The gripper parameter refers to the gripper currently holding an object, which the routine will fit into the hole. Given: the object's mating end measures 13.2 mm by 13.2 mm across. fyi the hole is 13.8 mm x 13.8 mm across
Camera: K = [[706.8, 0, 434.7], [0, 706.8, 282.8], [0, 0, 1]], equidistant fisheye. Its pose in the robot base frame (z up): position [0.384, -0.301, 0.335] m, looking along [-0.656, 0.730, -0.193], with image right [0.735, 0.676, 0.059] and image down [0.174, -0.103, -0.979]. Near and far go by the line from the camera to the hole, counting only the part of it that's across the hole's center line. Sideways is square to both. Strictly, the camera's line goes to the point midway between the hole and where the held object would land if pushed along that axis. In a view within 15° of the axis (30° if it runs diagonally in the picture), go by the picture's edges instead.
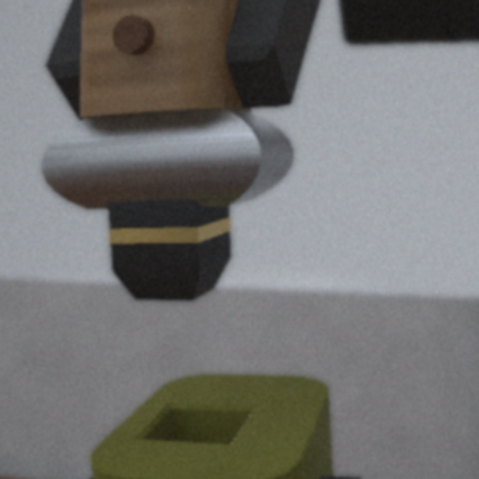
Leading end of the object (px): (175, 294)
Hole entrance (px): (197, 422)
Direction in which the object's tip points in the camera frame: [0.00, 0.98, 0.19]
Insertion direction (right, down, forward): [0.00, 0.98, 0.19]
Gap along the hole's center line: 0.020 m
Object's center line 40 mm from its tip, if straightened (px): (169, 10)
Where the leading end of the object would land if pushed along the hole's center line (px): (188, 427)
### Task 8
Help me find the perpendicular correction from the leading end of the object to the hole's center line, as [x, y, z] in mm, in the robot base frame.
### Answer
[-1.1, 2.2, 0.0]
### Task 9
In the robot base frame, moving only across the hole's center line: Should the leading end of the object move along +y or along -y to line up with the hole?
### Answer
+y
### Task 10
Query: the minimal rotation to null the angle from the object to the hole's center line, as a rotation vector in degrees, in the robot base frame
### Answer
[0, 0, 0]
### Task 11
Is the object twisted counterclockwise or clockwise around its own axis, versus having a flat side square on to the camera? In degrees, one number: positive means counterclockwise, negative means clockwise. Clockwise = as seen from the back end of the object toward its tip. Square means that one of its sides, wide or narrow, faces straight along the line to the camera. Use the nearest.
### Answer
-24
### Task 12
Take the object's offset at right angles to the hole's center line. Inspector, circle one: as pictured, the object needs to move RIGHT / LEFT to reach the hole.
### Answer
Right
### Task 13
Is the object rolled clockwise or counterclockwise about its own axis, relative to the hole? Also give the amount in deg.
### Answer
Clockwise, 3°
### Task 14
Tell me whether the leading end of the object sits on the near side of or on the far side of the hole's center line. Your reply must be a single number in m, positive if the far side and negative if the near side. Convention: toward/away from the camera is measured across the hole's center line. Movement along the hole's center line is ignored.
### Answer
-0.002
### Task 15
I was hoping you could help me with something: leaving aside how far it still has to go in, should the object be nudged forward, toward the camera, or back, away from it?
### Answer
back
